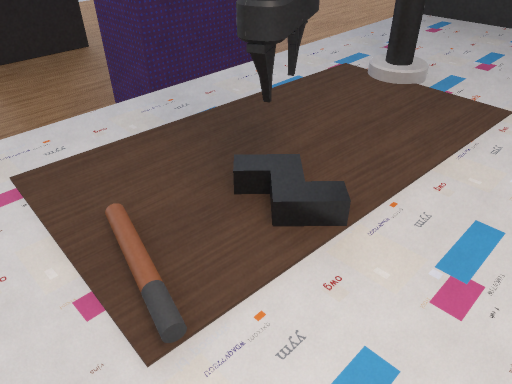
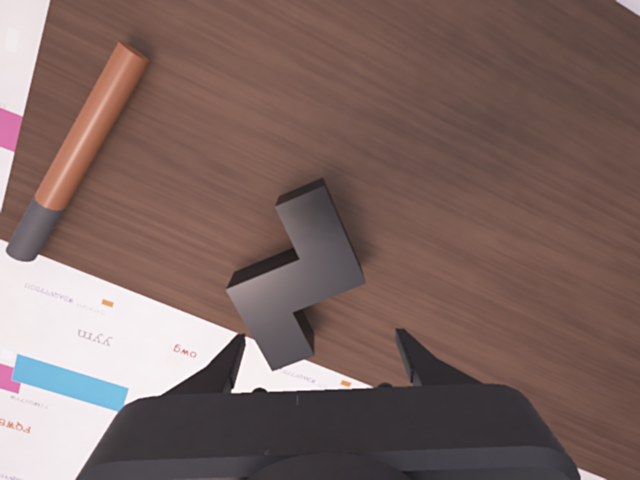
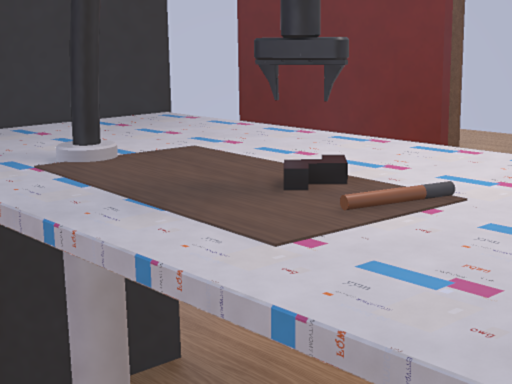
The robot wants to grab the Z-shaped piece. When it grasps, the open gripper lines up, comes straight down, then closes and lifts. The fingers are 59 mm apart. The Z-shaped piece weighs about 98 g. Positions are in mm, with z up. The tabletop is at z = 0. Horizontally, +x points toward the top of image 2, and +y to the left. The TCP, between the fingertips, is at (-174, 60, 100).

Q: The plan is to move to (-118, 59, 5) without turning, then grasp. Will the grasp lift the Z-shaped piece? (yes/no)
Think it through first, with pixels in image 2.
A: Open fingertips: (267, 162) and (369, 159)
Their height above the table: 5 mm
Way in: clear.
Between the pads: nothing. They close 8 mm to the side of it.
Answer: no

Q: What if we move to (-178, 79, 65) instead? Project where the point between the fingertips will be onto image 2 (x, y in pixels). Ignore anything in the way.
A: (279, 304)

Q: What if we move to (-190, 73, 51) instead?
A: (294, 310)
